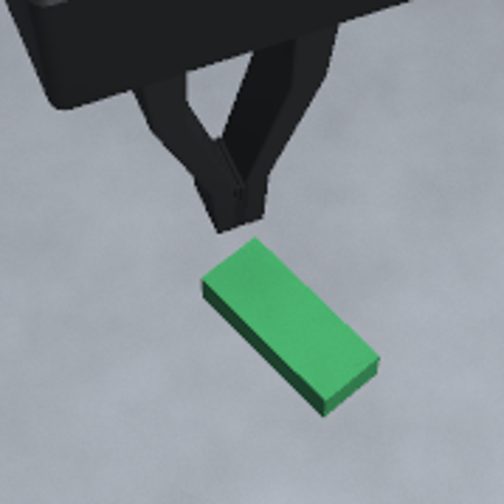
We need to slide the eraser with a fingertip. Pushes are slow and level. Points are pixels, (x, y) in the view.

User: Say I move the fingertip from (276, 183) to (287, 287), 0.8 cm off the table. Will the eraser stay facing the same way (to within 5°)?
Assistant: No
